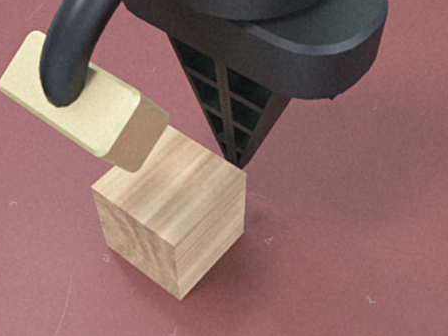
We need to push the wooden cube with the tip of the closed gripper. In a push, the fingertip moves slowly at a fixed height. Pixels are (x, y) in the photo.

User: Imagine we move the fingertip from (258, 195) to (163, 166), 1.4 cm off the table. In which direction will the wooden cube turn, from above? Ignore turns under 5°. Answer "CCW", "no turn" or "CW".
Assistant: CCW
